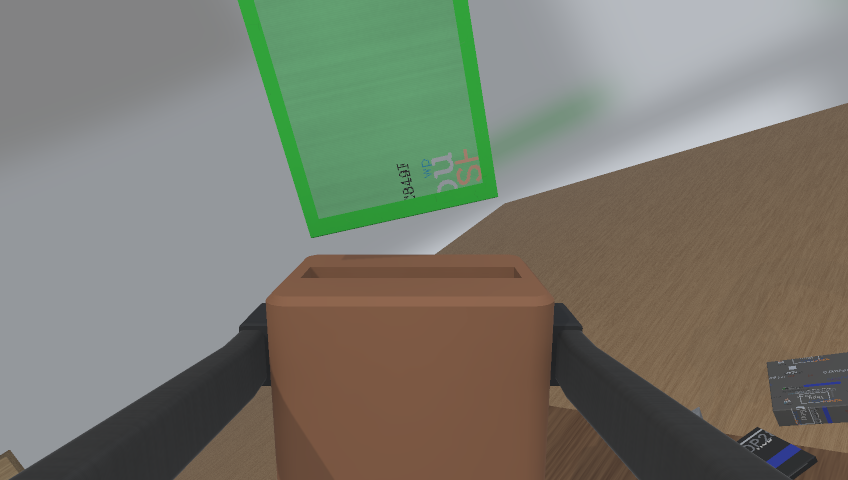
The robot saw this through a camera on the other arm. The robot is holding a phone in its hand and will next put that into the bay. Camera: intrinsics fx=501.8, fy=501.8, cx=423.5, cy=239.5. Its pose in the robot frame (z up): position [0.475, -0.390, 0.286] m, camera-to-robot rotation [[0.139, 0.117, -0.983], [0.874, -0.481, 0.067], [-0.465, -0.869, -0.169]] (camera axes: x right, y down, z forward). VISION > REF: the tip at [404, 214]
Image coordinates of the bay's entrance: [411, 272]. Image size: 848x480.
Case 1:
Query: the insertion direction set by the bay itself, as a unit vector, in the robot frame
[-0.08, -0.46, -0.89]
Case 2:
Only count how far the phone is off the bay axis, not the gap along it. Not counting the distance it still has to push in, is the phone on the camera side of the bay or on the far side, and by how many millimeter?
On the far side, 9.2 mm.
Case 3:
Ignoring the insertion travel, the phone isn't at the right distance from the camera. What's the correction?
Bring it closer to the camera.
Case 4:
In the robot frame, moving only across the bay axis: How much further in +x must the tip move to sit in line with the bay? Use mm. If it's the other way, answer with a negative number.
9.4
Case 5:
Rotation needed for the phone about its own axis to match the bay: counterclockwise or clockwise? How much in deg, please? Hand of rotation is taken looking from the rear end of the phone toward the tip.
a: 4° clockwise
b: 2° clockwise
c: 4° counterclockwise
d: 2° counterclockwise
a
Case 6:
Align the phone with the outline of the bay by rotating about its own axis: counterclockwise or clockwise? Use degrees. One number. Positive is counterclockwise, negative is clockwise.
-4
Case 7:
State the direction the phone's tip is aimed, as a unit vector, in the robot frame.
[-0.22, -0.24, -0.95]
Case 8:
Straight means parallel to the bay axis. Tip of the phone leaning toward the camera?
No
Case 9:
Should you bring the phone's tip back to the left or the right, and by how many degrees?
The left, 12°
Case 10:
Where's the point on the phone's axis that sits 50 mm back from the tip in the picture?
[360, 23]
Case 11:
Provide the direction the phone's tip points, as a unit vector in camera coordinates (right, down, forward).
[0.20, 0.91, 0.36]
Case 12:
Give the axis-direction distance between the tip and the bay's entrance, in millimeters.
14.3 mm
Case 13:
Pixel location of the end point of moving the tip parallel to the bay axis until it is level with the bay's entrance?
[404, 263]
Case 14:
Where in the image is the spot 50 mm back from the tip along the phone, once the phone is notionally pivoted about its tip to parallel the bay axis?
[402, 23]
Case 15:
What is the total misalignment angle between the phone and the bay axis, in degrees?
15°
